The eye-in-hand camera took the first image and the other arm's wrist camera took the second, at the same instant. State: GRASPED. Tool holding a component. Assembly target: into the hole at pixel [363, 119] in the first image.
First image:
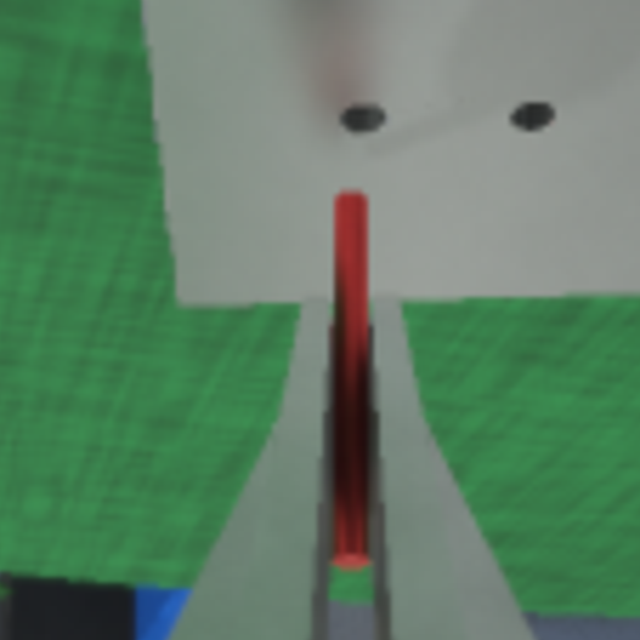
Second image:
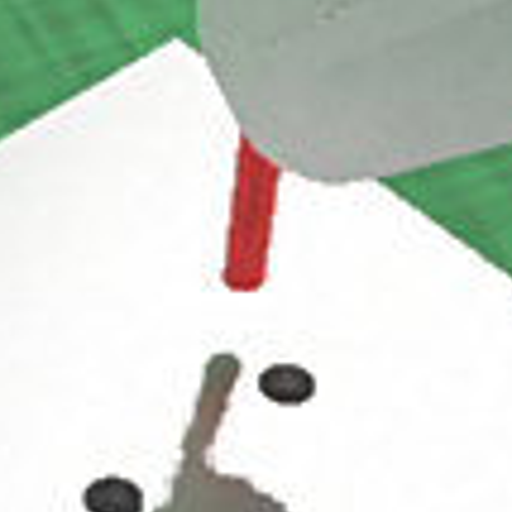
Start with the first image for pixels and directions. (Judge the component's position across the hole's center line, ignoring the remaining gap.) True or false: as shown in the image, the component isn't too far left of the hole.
False
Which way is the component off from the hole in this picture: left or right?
left
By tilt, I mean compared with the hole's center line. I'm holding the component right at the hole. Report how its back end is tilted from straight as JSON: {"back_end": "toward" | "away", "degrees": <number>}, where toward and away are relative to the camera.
{"back_end": "away", "degrees": 2}
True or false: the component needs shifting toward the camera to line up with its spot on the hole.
True
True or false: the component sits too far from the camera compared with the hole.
True
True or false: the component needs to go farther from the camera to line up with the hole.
False
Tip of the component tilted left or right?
Right
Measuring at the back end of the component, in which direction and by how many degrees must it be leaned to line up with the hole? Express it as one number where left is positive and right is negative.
-3°
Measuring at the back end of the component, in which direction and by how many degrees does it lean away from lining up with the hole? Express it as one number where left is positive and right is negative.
+3°
